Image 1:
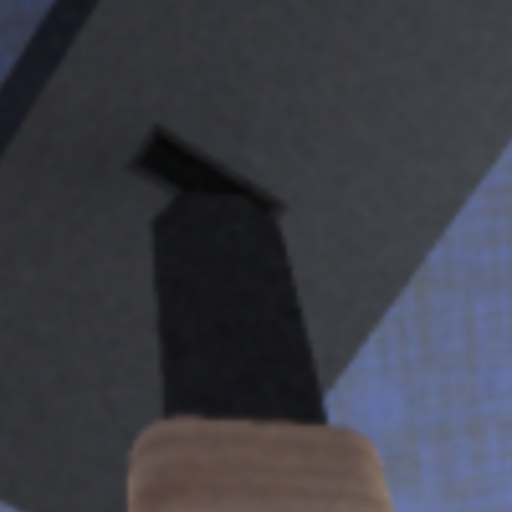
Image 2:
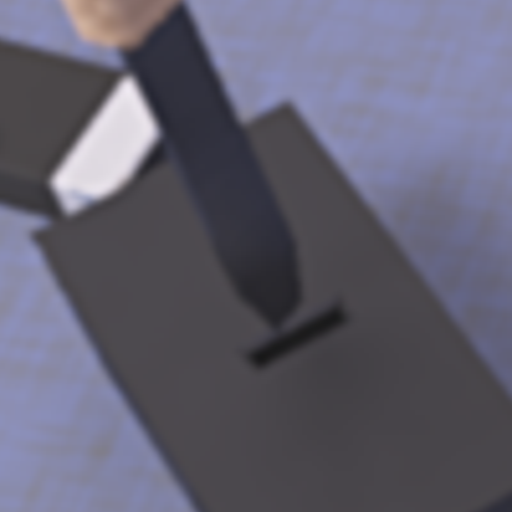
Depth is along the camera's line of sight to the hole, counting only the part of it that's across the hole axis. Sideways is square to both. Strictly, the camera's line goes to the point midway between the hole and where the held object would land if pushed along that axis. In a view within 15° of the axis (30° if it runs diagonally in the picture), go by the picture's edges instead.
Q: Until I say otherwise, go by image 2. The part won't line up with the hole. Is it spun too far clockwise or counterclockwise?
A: It's spun 30.6° too far counterclockwise.
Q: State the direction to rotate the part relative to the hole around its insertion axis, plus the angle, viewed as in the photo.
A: clockwise, 30.6°
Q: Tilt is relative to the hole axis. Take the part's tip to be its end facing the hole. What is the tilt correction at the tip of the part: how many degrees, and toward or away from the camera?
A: 10.2° away from the camera
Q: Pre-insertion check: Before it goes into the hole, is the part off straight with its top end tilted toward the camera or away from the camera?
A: Its top end is tilted 10.2° away from the camera.
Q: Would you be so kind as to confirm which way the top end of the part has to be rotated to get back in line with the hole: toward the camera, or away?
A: Toward
